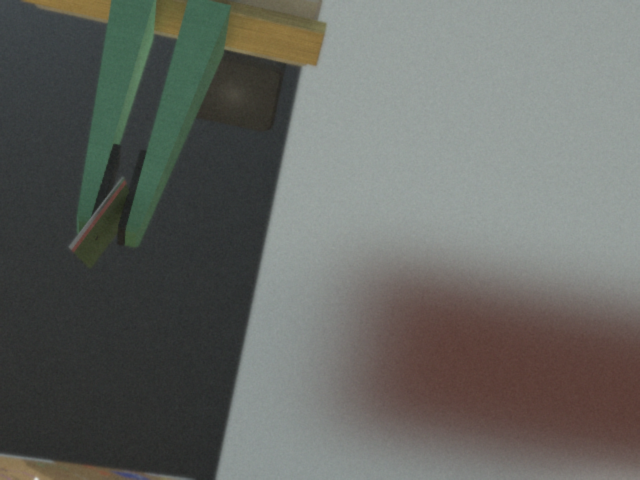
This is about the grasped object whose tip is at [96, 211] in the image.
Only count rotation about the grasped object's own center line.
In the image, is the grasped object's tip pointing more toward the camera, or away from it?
Toward
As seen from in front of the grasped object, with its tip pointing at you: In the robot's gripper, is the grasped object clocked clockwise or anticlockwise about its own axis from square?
Clockwise
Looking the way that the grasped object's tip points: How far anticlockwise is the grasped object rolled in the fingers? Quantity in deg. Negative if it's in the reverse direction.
24
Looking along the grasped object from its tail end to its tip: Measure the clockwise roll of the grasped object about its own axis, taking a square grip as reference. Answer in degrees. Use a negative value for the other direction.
-24
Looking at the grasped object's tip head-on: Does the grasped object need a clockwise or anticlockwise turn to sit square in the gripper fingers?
Anticlockwise
